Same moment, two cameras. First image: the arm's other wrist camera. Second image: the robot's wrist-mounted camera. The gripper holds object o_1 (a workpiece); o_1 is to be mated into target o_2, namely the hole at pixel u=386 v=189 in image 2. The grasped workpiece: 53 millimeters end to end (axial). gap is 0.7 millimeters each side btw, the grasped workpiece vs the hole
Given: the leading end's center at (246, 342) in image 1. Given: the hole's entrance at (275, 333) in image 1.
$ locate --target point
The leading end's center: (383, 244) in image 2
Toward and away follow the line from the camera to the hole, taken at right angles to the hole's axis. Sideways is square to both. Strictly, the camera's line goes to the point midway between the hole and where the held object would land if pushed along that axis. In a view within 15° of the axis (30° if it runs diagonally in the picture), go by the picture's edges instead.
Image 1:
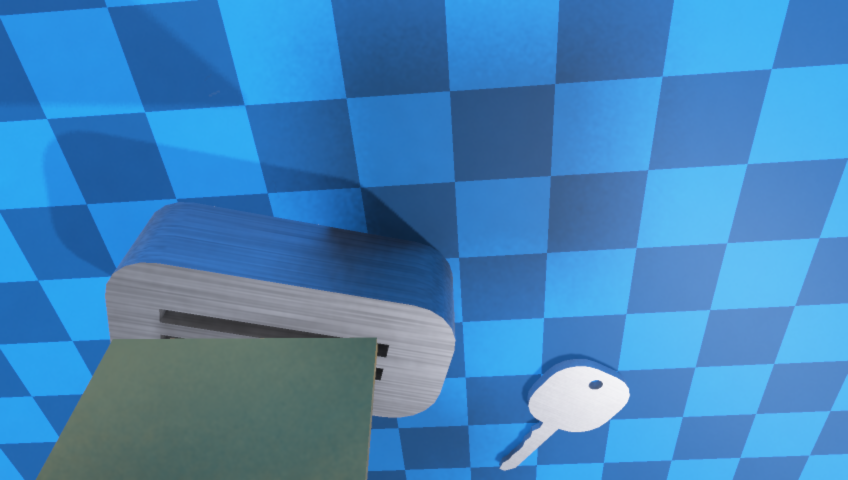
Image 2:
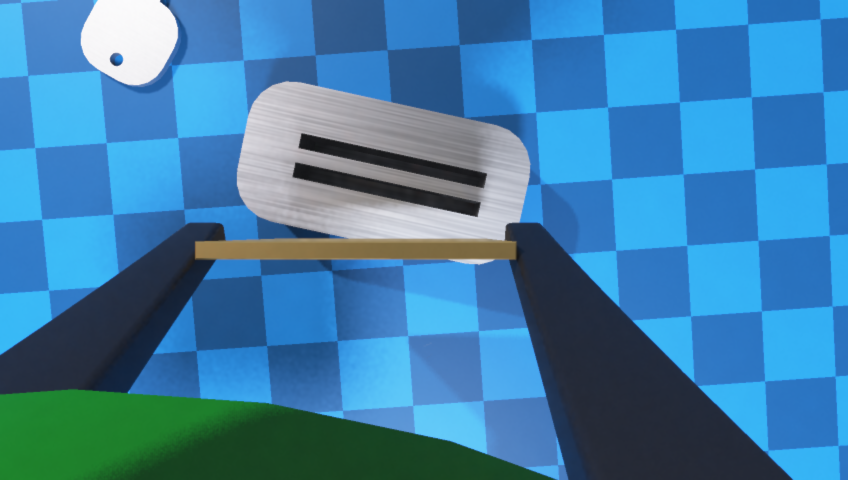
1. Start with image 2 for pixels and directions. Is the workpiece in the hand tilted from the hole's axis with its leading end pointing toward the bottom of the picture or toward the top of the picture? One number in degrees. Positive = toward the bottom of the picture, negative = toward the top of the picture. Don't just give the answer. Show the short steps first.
Leading end at (383, 244)
50 mm back along its center line: (357, 250)
If it were straight, that would be at (361, 260)
The difference has a component of 10.2 px toward the top of the picture
At about 6.5 px/mm, that's 10.2 / 6.5 = 1.6 mm
Its tail end leans asin(1.6 / 50) = 2° that way, so its leading end points toward the bottom of the picture
Final answer: 2
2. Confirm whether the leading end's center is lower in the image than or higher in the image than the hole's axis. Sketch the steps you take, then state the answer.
Leading end at (383, 244), hole at (386, 189)
Gap along the axis ≈ 16.1 mm
Pushed straight in, it lands at (387, 241)
Its miss has a component of 51.4 px toward the bottom of the picture
Scale that way ≈ 3.84 px/mm
Offset = 51.4 / 3.84 = 13.4 mm
Final answer: lower
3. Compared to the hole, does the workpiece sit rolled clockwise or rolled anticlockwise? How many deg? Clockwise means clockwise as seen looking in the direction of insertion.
anticlockwise, 12 deg
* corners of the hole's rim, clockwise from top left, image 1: (159, 308), (389, 345), (386, 357), (159, 322)
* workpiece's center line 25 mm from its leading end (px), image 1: (208, 464)
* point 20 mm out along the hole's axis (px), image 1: (254, 407)
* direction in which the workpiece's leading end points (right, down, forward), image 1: [0.00, -0.60, 0.80]
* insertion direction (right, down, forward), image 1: [0.01, -0.58, 0.82]
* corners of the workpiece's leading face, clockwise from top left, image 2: (281, 238), (485, 238), (485, 249), (281, 249)
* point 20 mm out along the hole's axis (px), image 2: (381, 186)
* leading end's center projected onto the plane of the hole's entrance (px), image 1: (265, 286)
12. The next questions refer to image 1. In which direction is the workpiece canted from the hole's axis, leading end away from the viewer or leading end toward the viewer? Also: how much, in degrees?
toward, 1 deg
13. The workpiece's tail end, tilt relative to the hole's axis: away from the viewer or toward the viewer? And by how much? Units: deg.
away, 1 deg
